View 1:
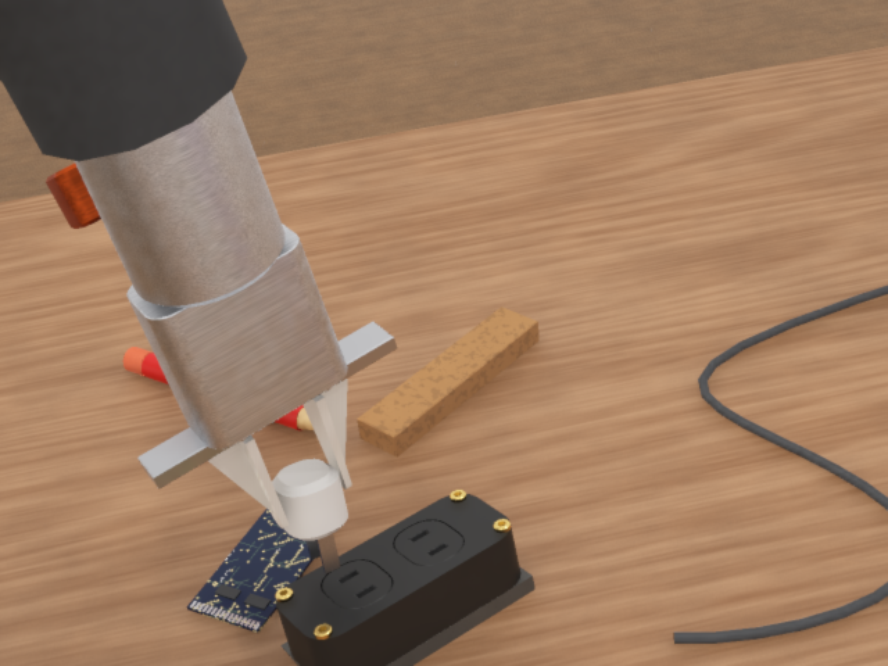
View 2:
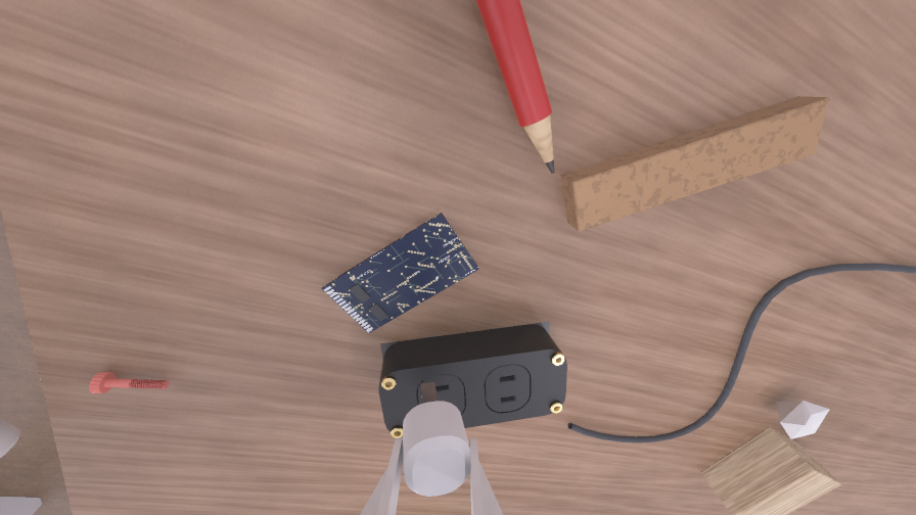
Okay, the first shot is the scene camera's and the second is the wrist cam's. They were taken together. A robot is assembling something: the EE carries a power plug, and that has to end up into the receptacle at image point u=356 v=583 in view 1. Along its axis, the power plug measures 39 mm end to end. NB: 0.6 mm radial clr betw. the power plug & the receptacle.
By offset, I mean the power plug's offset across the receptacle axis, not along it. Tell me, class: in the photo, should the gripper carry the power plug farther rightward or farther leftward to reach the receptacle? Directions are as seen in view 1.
It should carry it farther rightward.

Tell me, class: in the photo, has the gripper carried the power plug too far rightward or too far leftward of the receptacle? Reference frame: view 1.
It has carried it too far leftward.

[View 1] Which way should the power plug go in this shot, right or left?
It should go right.

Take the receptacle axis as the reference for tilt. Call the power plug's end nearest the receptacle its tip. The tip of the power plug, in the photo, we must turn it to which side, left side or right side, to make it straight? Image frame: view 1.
right

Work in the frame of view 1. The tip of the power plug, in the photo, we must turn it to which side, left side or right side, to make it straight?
right

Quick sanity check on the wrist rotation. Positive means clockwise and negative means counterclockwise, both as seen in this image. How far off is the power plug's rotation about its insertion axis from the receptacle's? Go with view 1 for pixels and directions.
4°

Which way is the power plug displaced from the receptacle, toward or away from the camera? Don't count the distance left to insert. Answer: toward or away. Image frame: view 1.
away

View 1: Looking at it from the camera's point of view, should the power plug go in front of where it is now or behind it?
front

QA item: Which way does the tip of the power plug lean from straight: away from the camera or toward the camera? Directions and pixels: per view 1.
The tip leans 5° toward the camera.

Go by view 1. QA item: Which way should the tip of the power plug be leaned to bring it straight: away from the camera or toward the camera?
The tip should be leaned 5° away from the camera.
